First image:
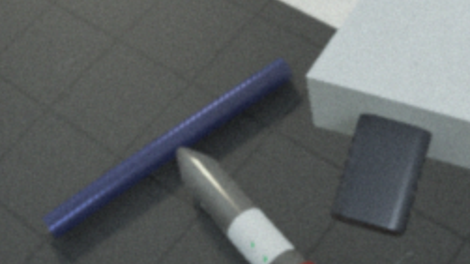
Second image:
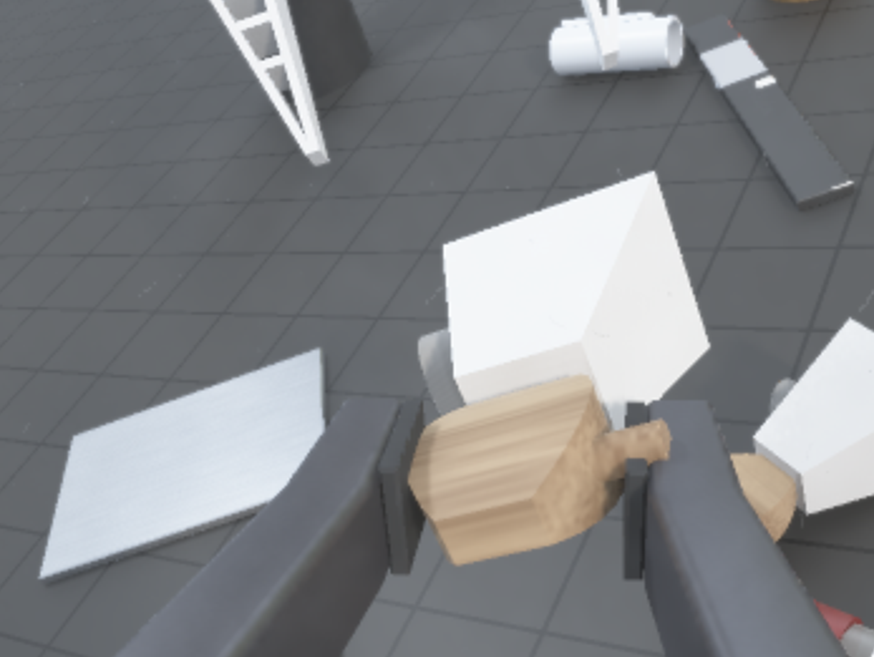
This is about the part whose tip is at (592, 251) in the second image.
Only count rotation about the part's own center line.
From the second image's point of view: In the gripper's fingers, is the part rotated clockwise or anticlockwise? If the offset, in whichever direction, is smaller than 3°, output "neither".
Anticlockwise
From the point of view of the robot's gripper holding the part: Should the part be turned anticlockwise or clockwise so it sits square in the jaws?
Clockwise
